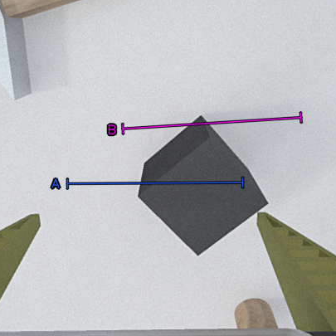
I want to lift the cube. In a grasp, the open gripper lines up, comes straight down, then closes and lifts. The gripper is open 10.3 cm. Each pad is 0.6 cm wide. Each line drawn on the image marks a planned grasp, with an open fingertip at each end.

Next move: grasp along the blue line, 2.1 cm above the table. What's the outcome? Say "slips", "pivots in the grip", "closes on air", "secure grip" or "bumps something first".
bumps something first
